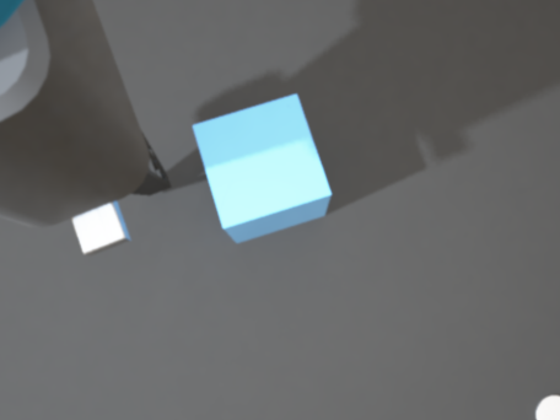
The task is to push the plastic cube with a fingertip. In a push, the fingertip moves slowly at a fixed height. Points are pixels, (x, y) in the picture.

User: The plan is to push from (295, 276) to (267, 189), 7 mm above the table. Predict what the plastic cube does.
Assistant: It slides along with almost no turn.
